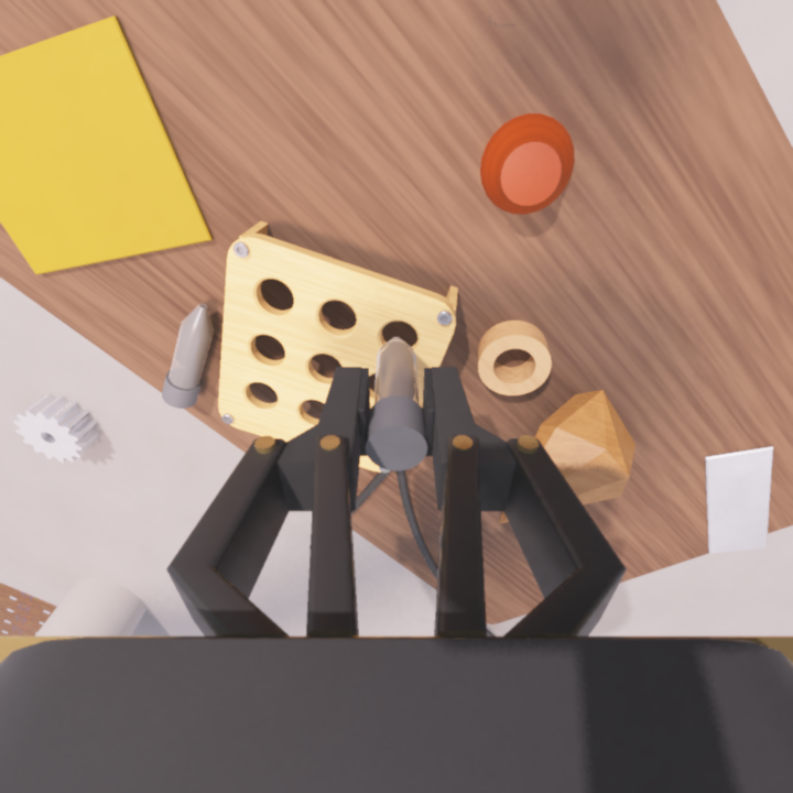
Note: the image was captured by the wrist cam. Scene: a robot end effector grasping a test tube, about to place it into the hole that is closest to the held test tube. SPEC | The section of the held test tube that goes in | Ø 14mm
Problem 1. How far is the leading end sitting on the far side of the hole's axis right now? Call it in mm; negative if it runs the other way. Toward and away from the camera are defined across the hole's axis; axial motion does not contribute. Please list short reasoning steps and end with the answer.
Leading end at (396, 340), hole at (398, 339)
Gap along the axis ≈ 5.6 mm
Pushed straight in, it lands at (398, 333)
Its miss has a component of 5.5 px towards the camera
Scale that way ≈ 2.26 px/mm
Offset = 5.5 / 2.26 = 2.4 mm
Answer: -2.4
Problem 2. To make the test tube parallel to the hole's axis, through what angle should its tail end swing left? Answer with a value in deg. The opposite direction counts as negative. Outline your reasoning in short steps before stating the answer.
Leading end at (396, 340)
50 mm back along its center line: (396, 427)
If it were straight, that would be at (372, 424)
The difference has a component of 24.2 px right
At about 3.46 px/mm, that's 24.2 / 3.46 = 7.0 mm
Its tail end leans asin(7.0 / 50) = 8° that way, so its leading end points left
Answer: 8
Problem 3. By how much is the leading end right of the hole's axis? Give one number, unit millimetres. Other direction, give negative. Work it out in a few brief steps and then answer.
Leading end at (396, 340), hole at (398, 339)
Gap along the axis ≈ 5.6 mm
Pushed straight in, it lands at (398, 333)
Its miss has a component of 1.7 px left
Scale that way ≈ 2.57 px/mm
Offset = 1.7 / 2.57 = 0.7 mm
Answer: -0.7
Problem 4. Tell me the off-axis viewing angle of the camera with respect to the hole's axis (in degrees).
30°
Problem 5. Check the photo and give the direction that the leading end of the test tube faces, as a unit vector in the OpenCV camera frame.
[0.00, -0.60, 0.80]
